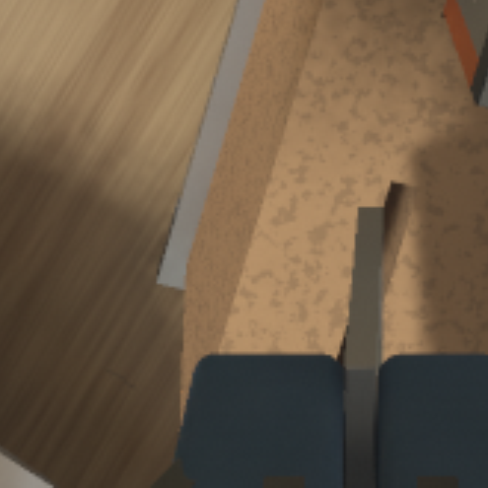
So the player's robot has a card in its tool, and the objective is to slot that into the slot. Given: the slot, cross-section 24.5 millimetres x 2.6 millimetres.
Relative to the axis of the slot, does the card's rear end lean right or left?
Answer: left

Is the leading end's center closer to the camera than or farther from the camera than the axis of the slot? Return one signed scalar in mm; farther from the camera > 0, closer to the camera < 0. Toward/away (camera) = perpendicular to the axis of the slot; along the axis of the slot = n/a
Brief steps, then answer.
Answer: Leading end at (370, 352), slot at (365, 313)
Gap along the axis ≈ 9.2 mm
Pushed straight in, it lands at (361, 295)
Its miss has a component of 18.0 px closer to the camera
Scale that way ≈ 10.71 px/mm
Offset = 18.0 / 10.71 = 1.7 mm
Final answer: -1.7

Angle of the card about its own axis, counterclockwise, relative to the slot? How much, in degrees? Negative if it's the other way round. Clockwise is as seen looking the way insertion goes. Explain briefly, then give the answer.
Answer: Across its leading end, its midline runs from (357, 351) to (382, 352)
Matched to the slot, that would run from (357, 348) to (382, 355)
So it's rolled about 16° counterclockwise
Final answer: 16

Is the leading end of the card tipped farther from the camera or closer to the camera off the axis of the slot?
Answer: farther

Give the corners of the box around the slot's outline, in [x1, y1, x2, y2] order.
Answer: [312, 180, 419, 442]

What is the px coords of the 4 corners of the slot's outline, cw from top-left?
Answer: (391, 180), (419, 187), (340, 442), (312, 436)

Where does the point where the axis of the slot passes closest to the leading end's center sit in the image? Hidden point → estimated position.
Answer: (374, 370)

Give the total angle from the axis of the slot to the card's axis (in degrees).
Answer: 10 degrees

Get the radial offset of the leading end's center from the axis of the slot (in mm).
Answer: 1.7 mm
